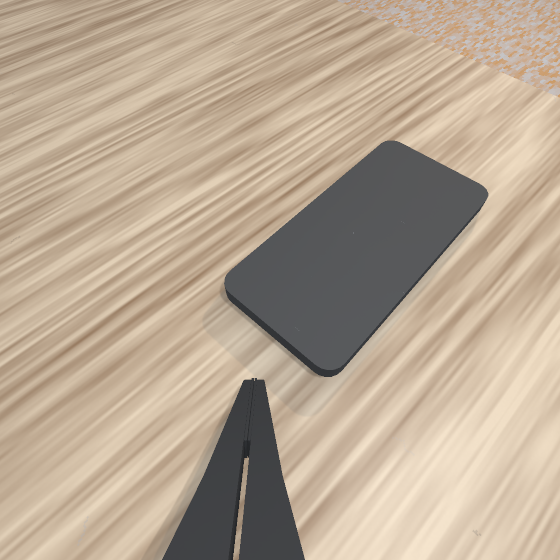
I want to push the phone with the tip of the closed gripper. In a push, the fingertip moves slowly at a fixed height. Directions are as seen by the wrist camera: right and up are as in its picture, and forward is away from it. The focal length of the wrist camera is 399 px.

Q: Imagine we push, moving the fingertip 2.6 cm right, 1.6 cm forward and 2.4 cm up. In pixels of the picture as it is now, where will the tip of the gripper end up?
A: (315, 322)

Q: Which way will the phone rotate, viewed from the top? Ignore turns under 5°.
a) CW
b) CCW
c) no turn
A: c

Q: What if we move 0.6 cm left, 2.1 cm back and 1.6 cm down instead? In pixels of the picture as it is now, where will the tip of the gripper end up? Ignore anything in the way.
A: (235, 444)

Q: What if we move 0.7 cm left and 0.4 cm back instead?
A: (235, 388)
